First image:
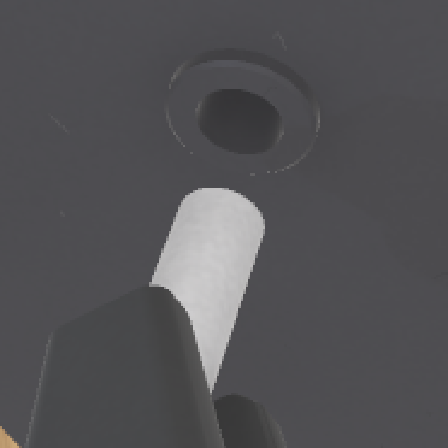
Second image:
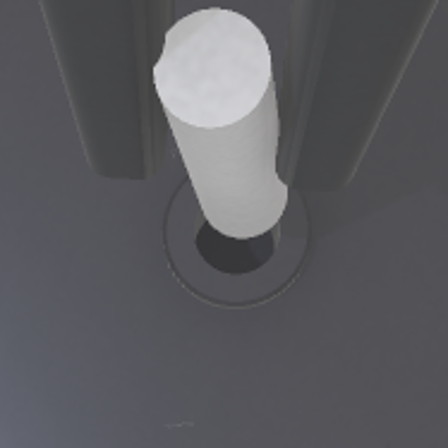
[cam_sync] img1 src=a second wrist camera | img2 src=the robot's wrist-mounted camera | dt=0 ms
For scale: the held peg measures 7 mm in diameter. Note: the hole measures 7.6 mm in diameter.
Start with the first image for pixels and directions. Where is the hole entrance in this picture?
(239, 122)

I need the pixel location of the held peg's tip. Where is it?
(221, 220)

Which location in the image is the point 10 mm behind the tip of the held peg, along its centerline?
(190, 308)

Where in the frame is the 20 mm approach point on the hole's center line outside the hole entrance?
(184, 300)

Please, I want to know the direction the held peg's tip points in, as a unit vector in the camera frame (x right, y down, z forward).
[0.24, -0.69, 0.69]

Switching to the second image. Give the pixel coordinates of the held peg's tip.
(243, 194)

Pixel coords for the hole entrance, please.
(236, 230)

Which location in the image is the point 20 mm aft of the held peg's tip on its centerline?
(228, 133)

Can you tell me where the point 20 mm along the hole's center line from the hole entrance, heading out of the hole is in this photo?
(242, 188)

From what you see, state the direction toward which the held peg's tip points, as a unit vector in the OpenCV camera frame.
[0.15, -0.05, 0.99]

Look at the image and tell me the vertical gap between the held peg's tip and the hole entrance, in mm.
11.6

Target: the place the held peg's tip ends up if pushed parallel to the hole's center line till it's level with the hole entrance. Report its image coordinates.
(240, 218)

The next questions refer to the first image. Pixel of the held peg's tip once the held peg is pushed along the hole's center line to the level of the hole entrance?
(251, 120)

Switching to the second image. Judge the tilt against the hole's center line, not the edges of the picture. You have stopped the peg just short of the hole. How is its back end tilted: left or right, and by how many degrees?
Left, 4.5°

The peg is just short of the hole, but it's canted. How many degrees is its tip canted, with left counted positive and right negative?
-4.5°

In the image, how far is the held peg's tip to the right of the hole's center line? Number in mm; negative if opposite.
0.3

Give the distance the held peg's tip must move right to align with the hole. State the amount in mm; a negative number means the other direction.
-0.3

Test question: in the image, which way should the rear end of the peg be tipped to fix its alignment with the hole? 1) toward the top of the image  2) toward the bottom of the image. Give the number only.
2

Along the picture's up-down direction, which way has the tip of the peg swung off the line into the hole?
Downward

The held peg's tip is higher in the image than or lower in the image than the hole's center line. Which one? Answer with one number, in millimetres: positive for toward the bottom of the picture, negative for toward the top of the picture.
-1.1

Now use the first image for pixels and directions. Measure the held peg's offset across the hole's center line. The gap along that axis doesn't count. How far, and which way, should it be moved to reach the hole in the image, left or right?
0.9 mm left

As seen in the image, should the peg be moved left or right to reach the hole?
Left
